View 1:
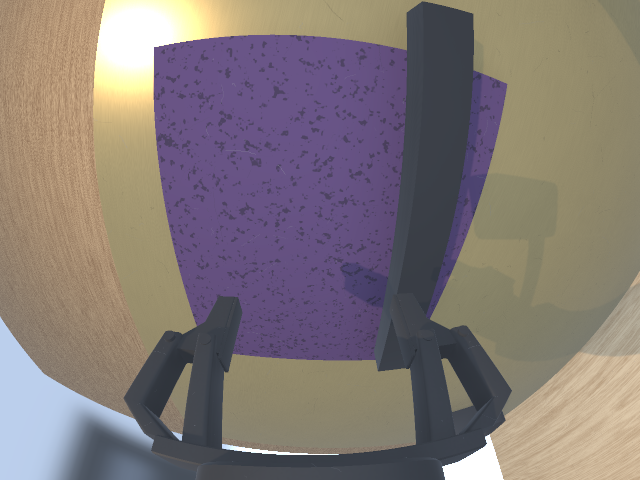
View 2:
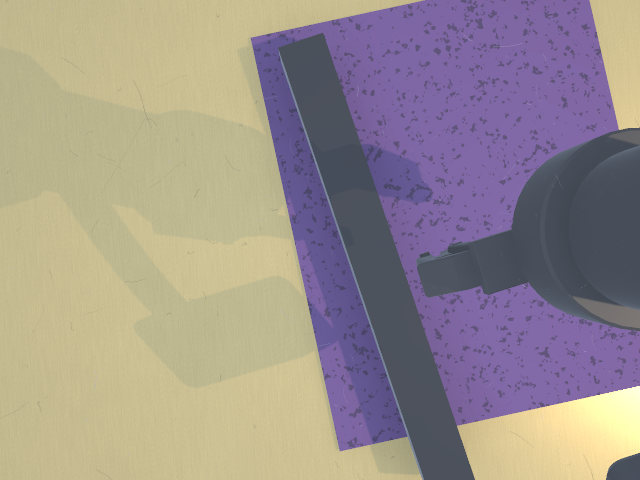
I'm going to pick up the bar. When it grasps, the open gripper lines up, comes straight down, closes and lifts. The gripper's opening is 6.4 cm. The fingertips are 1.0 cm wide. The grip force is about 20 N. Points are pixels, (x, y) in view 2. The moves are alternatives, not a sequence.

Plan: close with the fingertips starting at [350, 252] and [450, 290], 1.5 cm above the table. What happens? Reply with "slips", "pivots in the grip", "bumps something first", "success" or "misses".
bumps something first

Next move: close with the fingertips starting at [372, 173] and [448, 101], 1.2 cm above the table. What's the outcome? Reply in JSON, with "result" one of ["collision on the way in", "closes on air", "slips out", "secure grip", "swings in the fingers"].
{"result": "collision on the way in"}

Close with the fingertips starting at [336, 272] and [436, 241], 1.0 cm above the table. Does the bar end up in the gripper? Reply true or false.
true

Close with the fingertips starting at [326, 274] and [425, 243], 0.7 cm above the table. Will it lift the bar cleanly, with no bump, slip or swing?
Yes.

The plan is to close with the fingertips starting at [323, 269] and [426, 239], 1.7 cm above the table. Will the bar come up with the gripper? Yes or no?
Yes

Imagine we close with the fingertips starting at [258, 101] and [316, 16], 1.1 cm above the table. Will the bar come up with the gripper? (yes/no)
no

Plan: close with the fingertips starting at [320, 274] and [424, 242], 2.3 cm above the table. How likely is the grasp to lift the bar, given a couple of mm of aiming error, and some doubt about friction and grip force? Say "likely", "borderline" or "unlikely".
borderline
